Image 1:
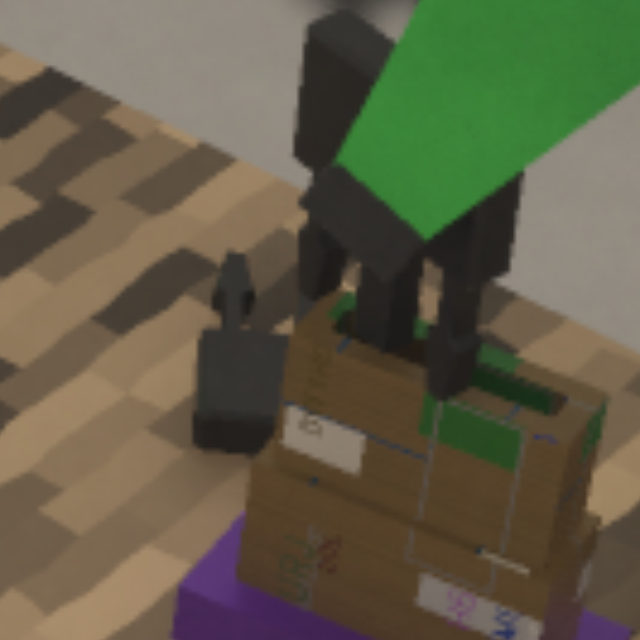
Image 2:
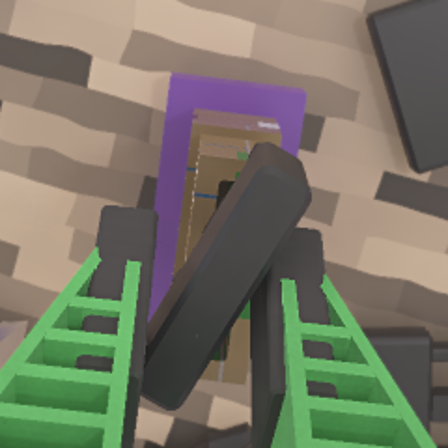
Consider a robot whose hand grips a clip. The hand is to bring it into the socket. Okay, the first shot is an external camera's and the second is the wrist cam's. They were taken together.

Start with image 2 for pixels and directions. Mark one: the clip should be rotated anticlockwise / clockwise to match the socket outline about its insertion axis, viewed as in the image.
anticlockwise
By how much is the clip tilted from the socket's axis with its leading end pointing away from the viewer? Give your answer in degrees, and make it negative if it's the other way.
+1.3
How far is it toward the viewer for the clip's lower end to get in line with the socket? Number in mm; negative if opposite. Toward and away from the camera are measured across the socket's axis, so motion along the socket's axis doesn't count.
-9.9
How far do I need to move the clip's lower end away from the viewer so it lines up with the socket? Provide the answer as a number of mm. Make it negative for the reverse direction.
+9.9
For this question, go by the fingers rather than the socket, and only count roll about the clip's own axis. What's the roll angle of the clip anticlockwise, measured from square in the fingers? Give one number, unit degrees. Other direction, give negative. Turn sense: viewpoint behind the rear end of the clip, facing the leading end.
-23.2
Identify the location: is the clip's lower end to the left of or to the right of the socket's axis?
Right
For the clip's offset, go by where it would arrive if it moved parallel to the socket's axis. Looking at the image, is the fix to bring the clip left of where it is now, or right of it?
The fix is to bring it left.
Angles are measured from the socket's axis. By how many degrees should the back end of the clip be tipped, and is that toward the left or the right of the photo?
2.2°, toward the right.
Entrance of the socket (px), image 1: (448, 362)
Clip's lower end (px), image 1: (382, 338)
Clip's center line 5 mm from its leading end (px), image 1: (385, 311)
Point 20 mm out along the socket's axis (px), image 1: (469, 249)
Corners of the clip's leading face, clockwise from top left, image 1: (297, 289), (326, 276), (470, 389), (440, 403)
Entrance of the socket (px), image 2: (223, 272)
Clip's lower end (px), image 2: (226, 220)
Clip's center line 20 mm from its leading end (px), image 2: (223, 247)
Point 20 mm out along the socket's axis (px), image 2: (224, 308)
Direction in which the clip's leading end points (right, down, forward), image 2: [0.09, -0.20, 0.97]
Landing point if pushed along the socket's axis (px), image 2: (226, 220)
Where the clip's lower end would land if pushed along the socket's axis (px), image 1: (382, 340)
